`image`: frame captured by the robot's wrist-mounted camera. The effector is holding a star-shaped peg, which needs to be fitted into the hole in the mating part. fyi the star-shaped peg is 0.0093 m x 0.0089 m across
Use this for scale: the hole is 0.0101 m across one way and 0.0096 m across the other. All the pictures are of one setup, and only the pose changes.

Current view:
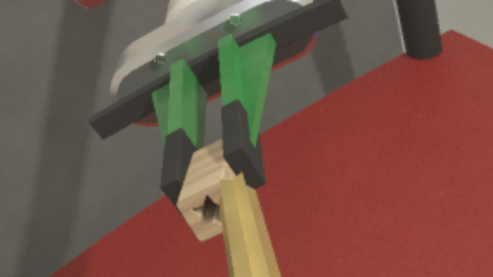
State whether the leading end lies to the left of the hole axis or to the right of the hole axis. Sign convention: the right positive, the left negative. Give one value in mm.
5.2

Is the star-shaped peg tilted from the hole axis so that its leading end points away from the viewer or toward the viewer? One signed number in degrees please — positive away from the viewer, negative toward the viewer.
5
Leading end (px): (235, 190)
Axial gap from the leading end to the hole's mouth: 11.7 mm

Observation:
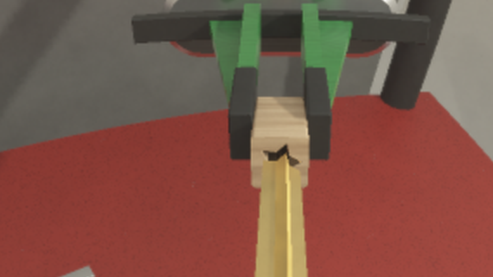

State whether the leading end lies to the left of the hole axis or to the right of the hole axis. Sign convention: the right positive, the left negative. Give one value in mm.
0.0

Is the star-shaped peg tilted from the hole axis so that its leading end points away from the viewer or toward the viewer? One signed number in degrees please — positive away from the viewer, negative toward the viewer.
0

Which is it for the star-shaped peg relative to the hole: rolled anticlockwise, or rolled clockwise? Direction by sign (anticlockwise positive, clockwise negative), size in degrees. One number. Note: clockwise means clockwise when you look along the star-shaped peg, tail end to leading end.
0
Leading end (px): (279, 171)
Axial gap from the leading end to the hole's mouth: 5.6 mm

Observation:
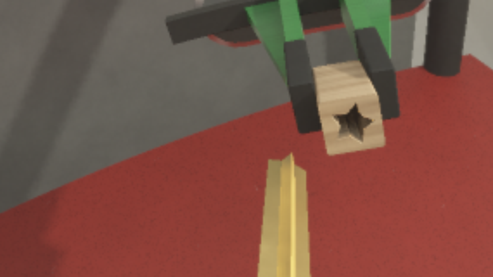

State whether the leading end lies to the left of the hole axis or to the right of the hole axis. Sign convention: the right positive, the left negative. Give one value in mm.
-17.3

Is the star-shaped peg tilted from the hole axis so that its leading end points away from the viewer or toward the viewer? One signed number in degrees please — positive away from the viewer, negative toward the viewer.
0

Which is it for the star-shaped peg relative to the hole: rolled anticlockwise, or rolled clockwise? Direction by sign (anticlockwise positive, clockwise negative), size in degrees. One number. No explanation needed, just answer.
-12
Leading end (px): (285, 170)
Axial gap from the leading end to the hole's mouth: 1.9 mm

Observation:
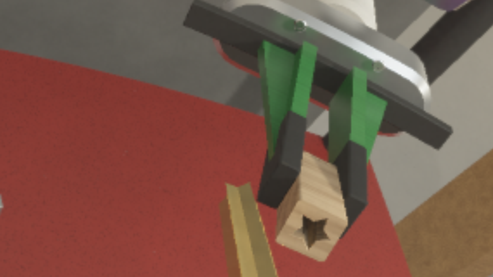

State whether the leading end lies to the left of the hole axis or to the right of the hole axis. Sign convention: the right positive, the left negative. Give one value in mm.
-18.6

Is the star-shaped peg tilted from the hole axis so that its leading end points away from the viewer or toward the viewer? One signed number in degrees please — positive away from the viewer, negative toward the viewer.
5

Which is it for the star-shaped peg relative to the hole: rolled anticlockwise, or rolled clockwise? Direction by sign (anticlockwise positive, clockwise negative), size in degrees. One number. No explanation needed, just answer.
7
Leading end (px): (237, 197)
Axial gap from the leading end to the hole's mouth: 1.2 mm

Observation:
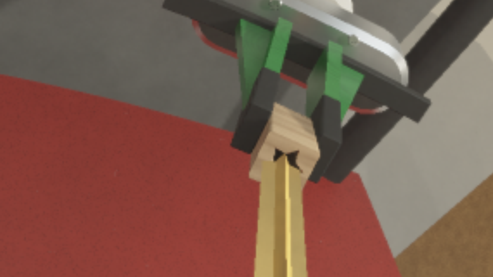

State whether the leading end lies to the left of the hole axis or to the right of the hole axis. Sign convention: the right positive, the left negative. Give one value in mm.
-1.2

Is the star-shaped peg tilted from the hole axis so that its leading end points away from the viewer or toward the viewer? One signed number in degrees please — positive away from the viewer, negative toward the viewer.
-4

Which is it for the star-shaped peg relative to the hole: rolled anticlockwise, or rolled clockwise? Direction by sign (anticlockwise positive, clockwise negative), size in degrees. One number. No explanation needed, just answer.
27
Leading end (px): (279, 171)
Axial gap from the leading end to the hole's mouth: 8.6 mm

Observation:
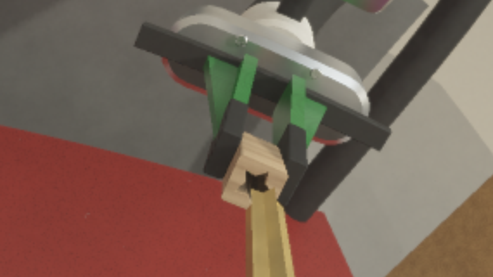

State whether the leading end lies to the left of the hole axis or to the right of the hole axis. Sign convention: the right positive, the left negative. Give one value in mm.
1.8

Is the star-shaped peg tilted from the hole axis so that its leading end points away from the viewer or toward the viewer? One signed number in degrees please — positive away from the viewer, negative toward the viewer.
-2

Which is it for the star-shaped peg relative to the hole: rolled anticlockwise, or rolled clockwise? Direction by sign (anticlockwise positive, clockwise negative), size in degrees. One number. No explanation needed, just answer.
11
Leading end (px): (264, 203)
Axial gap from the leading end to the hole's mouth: 15.9 mm

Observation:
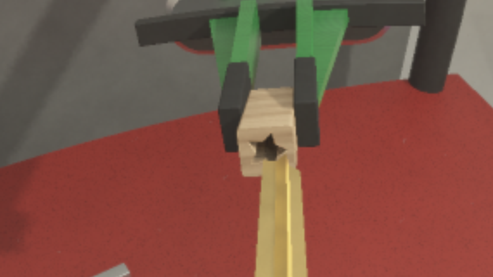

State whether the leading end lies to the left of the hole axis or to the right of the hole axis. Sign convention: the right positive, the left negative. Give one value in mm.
3.9

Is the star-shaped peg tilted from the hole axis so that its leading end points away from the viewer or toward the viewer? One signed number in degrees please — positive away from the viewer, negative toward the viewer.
1

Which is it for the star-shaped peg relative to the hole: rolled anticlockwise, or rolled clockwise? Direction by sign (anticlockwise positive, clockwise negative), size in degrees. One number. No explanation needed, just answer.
-5
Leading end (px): (279, 171)
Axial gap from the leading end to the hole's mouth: 12.7 mm

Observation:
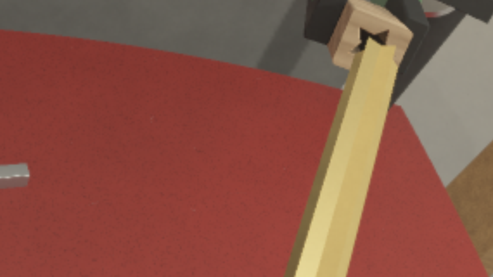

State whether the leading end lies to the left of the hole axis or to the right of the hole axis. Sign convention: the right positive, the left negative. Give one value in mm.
0.0

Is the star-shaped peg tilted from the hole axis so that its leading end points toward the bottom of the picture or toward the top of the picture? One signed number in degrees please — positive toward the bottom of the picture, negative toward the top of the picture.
-25

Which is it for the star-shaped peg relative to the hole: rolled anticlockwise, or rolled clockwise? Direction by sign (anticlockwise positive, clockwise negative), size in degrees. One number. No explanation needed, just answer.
-9
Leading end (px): (378, 55)

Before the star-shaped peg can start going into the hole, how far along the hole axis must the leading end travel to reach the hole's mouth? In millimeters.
Unclear when looking along the axis: probably 1 to 17 mm. A look from the side would settle it.
